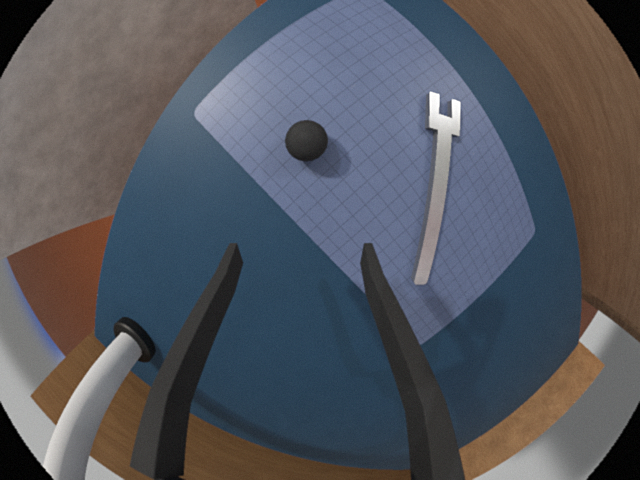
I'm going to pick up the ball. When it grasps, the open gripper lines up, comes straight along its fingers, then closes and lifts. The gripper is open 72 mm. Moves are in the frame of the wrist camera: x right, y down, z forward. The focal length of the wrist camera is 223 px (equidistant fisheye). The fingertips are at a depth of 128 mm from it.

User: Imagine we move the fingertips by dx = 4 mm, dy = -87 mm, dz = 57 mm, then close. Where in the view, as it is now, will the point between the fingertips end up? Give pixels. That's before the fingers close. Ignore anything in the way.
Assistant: [311, 149]

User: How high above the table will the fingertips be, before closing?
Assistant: 16 mm

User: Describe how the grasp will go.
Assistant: It's held firmly, and lifts cleanly.
